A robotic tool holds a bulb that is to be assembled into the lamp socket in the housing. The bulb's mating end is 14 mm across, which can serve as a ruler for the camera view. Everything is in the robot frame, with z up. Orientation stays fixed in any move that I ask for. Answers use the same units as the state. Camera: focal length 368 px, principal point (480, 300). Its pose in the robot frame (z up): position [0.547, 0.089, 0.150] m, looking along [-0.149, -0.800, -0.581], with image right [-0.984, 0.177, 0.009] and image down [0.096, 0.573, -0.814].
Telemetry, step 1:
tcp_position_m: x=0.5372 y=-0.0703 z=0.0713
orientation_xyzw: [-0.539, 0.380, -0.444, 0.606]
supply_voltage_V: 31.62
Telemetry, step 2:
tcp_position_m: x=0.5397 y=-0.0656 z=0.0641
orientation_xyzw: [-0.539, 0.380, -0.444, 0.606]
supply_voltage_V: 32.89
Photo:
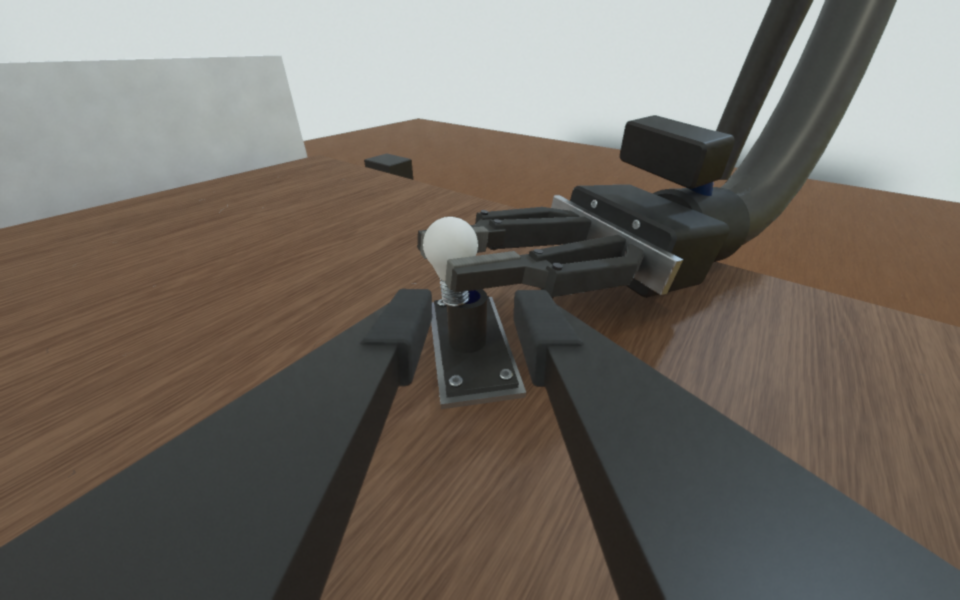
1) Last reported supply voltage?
32.89 V
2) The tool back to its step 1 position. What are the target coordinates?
x=0.5372 y=-0.0703 z=0.0713
